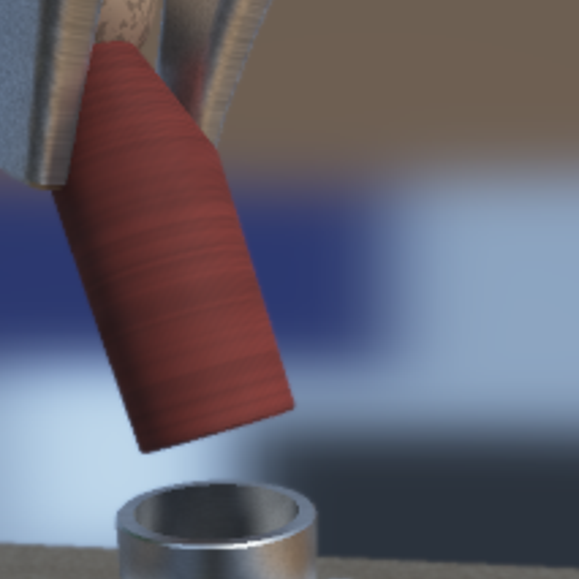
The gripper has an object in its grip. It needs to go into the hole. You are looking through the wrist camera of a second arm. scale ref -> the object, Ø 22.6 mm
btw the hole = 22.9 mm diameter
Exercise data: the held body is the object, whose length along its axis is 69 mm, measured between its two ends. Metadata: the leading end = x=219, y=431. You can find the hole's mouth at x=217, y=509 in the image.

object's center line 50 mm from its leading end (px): x=98, y=58
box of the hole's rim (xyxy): [133, 484, 298, 539]
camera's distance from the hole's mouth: 14.0 cm
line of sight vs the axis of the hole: 70°
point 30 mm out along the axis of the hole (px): x=207, y=288
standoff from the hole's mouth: 10.0 mm
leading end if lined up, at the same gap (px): x=214, y=440
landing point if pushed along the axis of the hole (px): x=222, y=499
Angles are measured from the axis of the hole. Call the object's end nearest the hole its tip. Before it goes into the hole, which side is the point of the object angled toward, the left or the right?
It's angled toward the right.
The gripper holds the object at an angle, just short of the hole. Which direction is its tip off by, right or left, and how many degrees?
Right, 16 degrees
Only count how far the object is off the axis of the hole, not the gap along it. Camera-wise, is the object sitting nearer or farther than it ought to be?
farther
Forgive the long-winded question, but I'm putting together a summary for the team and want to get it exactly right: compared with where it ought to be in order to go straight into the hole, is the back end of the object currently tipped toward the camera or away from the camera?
Away
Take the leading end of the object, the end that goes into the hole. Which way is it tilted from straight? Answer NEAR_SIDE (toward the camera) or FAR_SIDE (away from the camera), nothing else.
NEAR_SIDE
